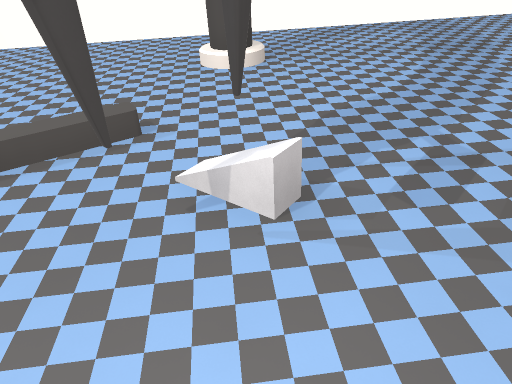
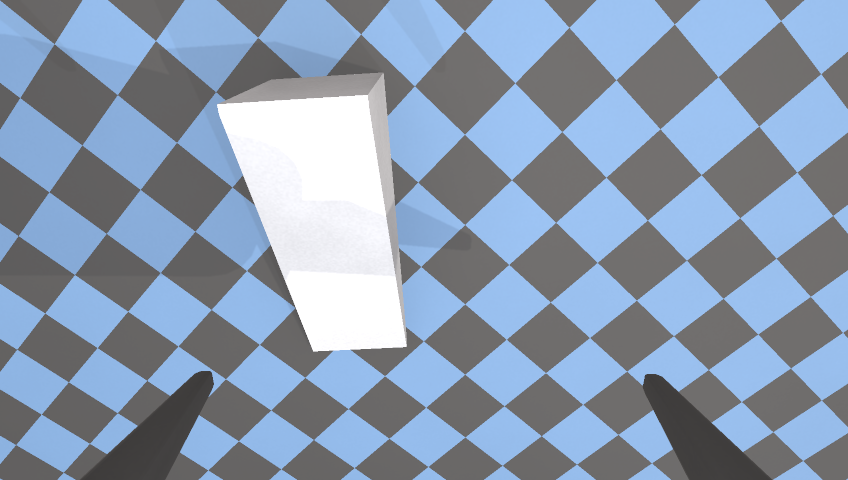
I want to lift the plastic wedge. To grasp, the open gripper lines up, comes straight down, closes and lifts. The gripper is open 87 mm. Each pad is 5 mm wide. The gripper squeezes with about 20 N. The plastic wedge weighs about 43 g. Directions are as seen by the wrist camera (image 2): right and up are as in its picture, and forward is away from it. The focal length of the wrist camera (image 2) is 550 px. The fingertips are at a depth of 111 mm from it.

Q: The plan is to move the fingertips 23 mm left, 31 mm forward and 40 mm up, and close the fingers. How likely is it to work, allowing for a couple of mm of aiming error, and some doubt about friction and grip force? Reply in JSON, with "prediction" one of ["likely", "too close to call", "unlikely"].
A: {"prediction": "likely"}
